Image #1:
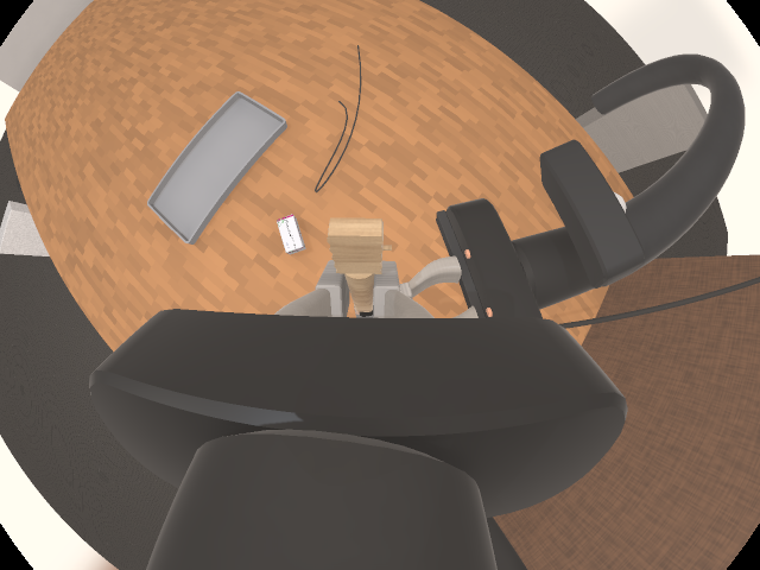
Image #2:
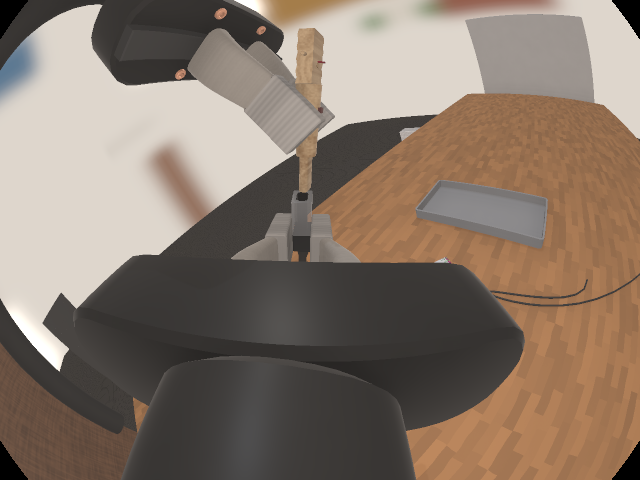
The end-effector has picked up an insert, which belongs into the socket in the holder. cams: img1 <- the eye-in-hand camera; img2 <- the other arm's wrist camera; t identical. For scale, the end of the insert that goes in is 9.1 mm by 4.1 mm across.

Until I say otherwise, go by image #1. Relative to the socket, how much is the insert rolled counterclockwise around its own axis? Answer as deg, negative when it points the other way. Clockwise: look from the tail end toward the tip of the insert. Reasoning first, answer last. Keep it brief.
Across its tip, its midline runs from [355, 308] to [372, 308]
Matched to the socket, that would run from [355, 310] to [372, 306]
So it's rolled about 14° clockwise
Answer: -14
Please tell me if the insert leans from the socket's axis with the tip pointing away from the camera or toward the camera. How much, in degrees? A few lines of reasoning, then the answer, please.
If it were straight, the insert would be seen about 17° from end-on
It's seen about 18° from end-on
Its tail end leans 18 - 17 = 1° away from the camera, so its tip points toward the camera
Answer: Toward, 1 degree
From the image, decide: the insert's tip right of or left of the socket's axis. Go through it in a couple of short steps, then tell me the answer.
Tip at [363, 308], socket at [369, 311]
Gap along the axis ≈ 2.8 mm
Pushed straight in, it lands at [364, 309]
Its miss has a component of 4.8 px left
Scale that way ≈ 1.98 px/mm
Offset = 4.8 / 1.98 = 2.4 mm
Answer: Left
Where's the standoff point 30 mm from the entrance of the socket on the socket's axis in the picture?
[367, 290]
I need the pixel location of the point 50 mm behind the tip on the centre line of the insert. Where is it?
[358, 260]
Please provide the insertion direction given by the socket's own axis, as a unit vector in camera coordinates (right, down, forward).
[-0.02, 0.37, 0.93]
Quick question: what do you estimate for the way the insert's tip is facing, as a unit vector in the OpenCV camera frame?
[-0.02, 0.39, 0.92]
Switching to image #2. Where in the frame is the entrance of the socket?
[302, 196]
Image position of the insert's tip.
[305, 188]
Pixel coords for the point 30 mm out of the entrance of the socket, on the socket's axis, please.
[302, 130]
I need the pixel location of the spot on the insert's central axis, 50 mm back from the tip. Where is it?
[309, 77]
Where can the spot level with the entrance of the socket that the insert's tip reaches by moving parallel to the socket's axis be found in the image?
[305, 194]
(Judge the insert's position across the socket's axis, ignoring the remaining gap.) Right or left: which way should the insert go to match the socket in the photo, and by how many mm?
Left, 1.3 mm
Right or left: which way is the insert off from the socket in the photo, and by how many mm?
Right, 1.3 mm
